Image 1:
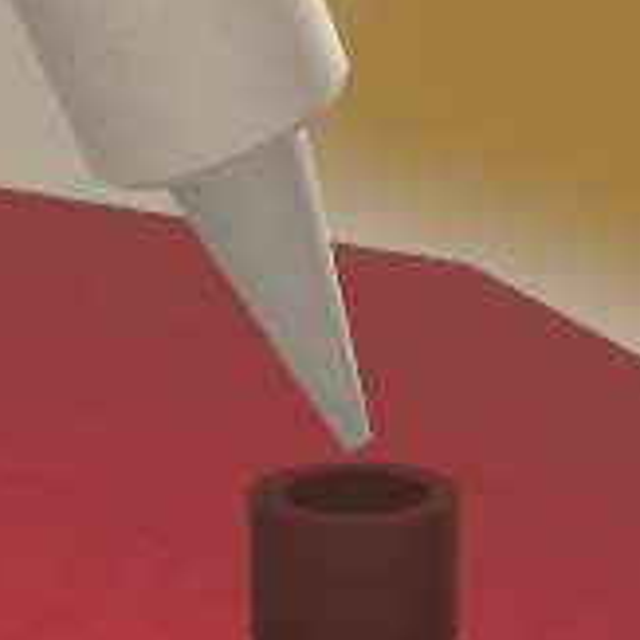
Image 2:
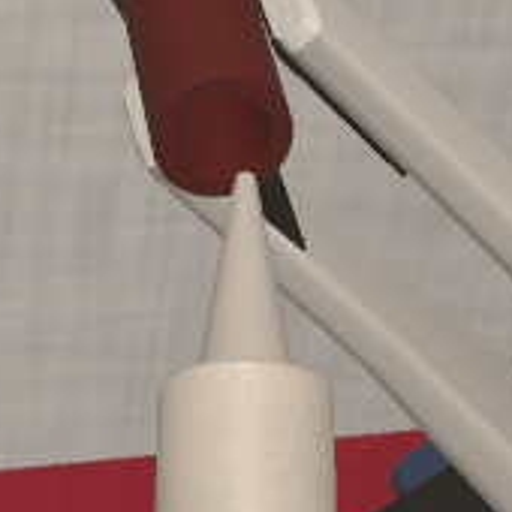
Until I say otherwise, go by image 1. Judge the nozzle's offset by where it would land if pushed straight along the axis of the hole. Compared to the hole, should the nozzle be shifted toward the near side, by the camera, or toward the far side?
Toward the far side, 2.8 mm.
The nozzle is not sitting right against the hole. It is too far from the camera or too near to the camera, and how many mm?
Too near to the camera, by 2.8 mm.
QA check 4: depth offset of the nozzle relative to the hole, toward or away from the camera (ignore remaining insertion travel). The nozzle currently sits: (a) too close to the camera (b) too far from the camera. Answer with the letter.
a
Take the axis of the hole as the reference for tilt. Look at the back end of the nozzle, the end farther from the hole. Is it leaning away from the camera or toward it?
Toward it
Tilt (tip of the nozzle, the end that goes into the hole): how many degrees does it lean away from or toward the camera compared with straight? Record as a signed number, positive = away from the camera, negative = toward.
12°
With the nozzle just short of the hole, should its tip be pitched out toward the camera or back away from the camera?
Out toward the camera
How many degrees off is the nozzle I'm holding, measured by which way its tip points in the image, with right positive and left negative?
21°
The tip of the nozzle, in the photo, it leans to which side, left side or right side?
right
